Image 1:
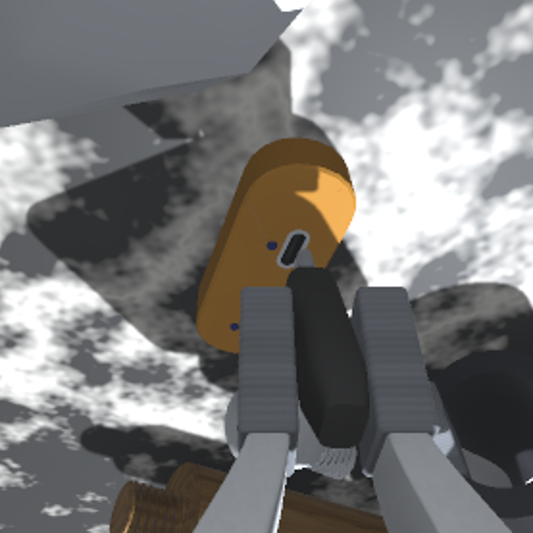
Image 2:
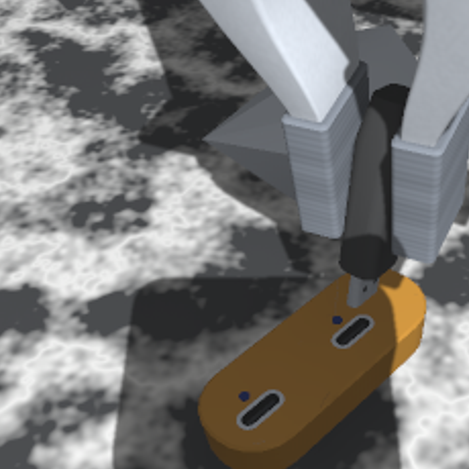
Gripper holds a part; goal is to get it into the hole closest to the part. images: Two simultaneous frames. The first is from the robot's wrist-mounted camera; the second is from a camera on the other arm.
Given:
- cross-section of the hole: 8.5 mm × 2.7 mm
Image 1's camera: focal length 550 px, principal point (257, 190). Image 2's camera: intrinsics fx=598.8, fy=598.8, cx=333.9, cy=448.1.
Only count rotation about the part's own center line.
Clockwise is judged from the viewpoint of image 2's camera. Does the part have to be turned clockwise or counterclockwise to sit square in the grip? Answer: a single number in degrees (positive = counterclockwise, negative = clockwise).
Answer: 9

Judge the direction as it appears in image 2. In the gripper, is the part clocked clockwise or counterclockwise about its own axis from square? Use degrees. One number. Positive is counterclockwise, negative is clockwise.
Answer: -9
